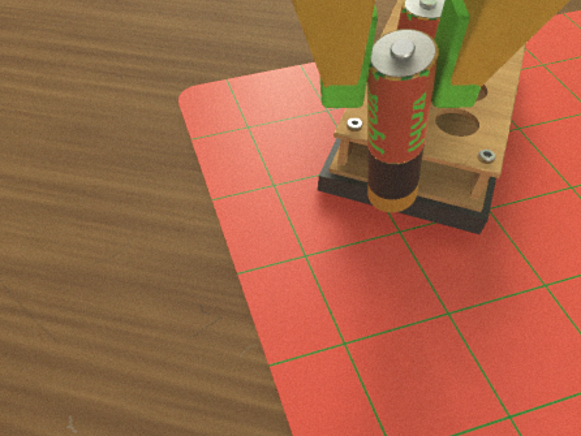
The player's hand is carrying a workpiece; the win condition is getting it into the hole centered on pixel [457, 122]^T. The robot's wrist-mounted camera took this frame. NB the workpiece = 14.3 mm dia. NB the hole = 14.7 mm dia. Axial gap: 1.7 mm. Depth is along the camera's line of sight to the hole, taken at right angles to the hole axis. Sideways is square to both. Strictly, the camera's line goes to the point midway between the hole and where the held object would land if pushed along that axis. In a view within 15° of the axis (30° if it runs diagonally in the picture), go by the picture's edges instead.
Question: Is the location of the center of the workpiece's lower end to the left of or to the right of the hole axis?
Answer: left
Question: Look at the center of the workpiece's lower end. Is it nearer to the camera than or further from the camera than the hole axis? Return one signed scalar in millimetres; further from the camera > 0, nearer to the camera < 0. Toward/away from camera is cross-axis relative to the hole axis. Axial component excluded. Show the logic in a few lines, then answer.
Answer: Tip at (392, 192), hole at (457, 122)
Gap along the axis ≈ 1.7 mm
Pushed straight in, it lands at (390, 196)
Its miss has a component of 89.0 px nearer to the camera
Scale that way ≈ 2.1 px/mm
Offset = 89.0 / 2.1 = 42.4 mm
Answer: -42.4
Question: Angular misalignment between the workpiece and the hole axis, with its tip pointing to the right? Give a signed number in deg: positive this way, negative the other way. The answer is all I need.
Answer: 6
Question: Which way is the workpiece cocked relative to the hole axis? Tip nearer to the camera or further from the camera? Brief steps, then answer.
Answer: Tip at (392, 192)
50 mm back along its center line: (402, 52)
If it were straight, that would be at (441, 23)
The difference has a component of 29.9 px nearer to the camera
At about 2.71 px/mm, that's 29.9 / 2.71 = 11.0 mm
Its tail end leans asin(11.0 / 50) = 13° that way, so its tip points further from the camera
Answer: further
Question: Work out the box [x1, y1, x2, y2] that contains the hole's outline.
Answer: [435, 108, 479, 136]
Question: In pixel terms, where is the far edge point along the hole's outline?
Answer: (461, 109)
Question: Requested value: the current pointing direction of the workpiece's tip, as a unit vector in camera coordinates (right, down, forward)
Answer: [0.19, 0.37, 0.91]
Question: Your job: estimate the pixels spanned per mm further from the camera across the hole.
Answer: 1.9
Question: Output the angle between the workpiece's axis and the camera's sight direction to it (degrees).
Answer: 34
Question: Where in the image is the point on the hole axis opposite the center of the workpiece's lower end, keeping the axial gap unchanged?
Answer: (458, 117)
